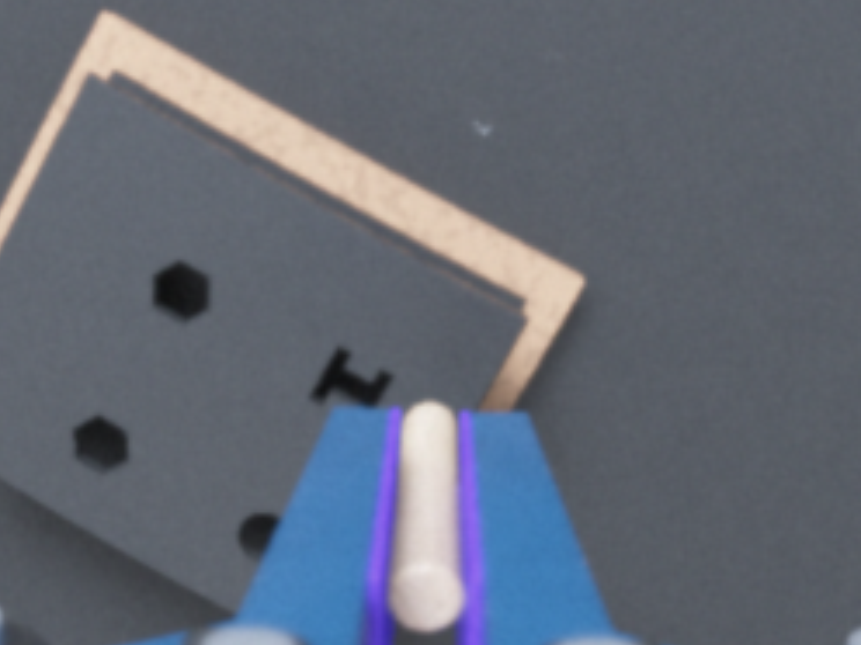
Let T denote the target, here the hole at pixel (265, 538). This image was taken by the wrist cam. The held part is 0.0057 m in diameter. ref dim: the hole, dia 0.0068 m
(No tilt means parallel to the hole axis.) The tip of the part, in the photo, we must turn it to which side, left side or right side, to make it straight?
right
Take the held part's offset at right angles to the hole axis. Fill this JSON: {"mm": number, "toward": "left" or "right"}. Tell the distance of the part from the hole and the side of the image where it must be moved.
{"mm": 14, "toward": "left"}
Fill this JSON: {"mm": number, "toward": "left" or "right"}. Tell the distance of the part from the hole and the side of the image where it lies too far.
{"mm": 14, "toward": "right"}
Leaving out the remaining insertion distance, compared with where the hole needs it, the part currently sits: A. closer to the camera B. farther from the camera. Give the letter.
A
